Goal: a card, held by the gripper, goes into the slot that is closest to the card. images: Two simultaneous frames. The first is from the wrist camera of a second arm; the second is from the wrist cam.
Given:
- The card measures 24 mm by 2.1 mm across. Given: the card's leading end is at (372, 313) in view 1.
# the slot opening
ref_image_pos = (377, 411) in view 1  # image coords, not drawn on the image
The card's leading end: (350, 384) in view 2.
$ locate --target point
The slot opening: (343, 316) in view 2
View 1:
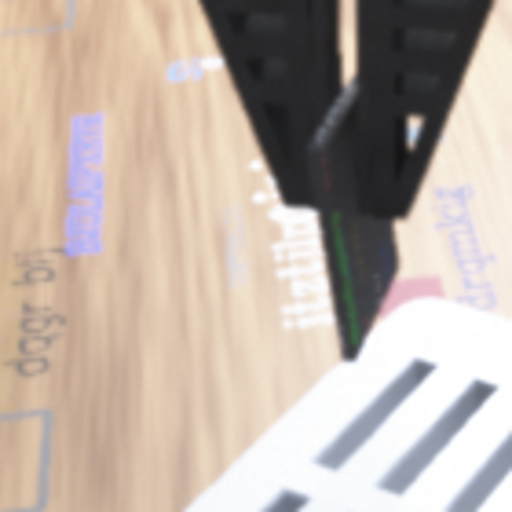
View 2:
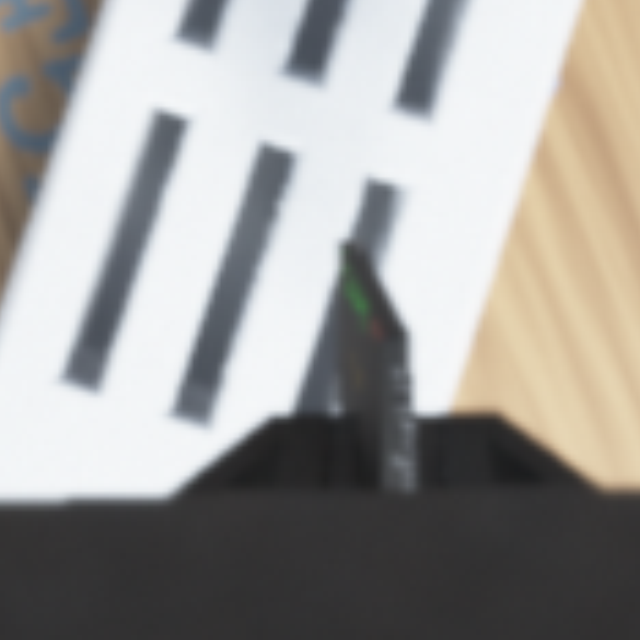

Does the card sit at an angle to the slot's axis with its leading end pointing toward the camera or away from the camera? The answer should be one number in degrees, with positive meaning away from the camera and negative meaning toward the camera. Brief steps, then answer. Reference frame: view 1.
If it were straight, the card would be seen about 54° from end-on
It's seen about 58° from end-on
Its rear end leans 58 - 54 = 4° away from the camera, so its leading end points toward the camera
Final answer: -4
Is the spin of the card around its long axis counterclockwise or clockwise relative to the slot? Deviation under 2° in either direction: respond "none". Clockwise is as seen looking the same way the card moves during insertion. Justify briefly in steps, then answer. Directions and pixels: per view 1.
Across its leading end, its midline runs from (365, 313) to (380, 313)
Matched to the slot, that would run from (366, 312) to (379, 315)
So it's rolled about 19° counterclockwise
Final answer: Counterclockwise
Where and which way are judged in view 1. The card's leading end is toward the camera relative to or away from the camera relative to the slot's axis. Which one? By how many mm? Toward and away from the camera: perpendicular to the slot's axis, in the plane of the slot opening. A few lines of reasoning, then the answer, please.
Leading end at (372, 313), slot at (377, 411)
Gap along the axis ≈ 15.1 mm
Pushed straight in, it lands at (378, 400)
Its miss has a component of 10.9 px away from the camera
Scale that way ≈ 4.49 px/mm
Offset = 10.9 / 4.49 = 2.4 mm
Final answer: Away, 2.4 mm
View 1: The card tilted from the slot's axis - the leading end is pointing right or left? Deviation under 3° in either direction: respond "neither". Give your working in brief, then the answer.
Leading end at (372, 313)
30 mm back along its center line: (342, 120)
If it were straight, that would be at (361, 124)
The difference has a component of 18.8 px left
At about 7.78 px/mm, that's 18.8 / 7.78 = 2.4 mm
Its rear end leans asin(2.4 / 30) = 5° that way, so its leading end points right
Final answer: Right
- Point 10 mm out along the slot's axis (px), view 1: (373, 354)
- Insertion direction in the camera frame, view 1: [-0.01, 0.87, 0.49]
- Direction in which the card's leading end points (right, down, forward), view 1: [0.08, 0.89, 0.45]
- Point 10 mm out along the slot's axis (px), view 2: (343, 341)
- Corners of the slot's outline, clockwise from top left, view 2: (367, 173), (408, 187), (318, 460), (277, 447)
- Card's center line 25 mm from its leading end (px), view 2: (387, 486)
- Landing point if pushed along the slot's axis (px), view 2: (348, 343)
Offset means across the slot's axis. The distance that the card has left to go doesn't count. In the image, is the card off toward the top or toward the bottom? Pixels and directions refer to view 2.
Bottom
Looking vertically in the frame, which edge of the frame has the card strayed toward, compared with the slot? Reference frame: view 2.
The bottom edge
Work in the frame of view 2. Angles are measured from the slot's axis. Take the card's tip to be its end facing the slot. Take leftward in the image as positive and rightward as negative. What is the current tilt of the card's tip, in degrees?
5°
